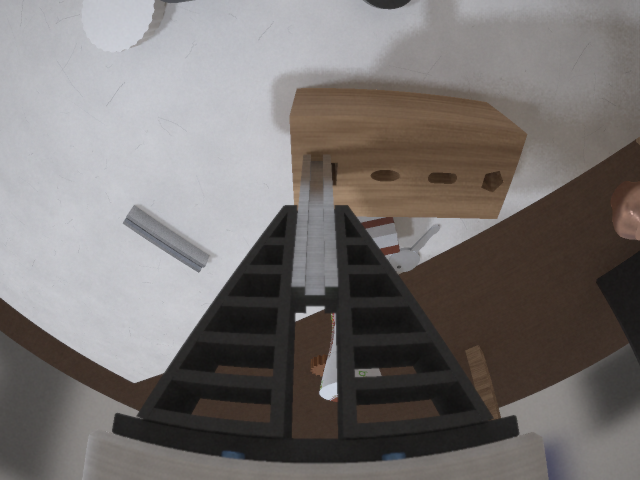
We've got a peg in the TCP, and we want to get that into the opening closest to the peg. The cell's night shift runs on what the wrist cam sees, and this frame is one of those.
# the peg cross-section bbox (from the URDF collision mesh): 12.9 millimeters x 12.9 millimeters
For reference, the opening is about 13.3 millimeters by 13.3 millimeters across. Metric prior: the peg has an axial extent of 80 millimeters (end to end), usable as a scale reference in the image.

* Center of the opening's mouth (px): [323, 174]
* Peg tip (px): [317, 166]
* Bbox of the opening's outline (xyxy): [310, 163, 337, 186]
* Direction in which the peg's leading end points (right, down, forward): [0.00, -0.67, 0.74]
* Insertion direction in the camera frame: [0.00, -0.67, 0.74]
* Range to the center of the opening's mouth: 15.9 cm
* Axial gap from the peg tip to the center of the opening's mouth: 2.0 mm
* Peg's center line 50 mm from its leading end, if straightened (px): [316, 233]
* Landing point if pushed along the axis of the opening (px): [317, 164]
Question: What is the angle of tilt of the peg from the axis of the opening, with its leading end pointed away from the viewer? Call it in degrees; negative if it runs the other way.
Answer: 0
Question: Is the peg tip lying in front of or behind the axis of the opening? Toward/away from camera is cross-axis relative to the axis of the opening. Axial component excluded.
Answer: In front
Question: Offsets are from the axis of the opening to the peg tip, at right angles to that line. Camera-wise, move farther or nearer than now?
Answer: Farther
